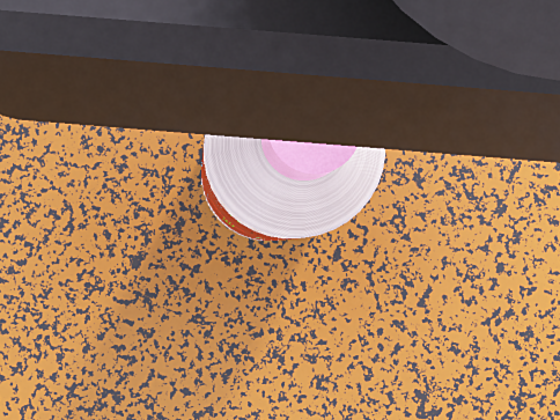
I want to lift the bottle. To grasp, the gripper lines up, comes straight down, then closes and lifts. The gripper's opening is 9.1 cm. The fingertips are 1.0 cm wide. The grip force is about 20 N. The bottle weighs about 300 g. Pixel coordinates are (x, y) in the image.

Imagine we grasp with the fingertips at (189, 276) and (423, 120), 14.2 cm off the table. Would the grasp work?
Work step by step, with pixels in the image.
Way in: clear.
The fingers overlap it by 2.1 cm from their tips.
They only catch its edge, so the first finger pushes it aside.
Answer: No
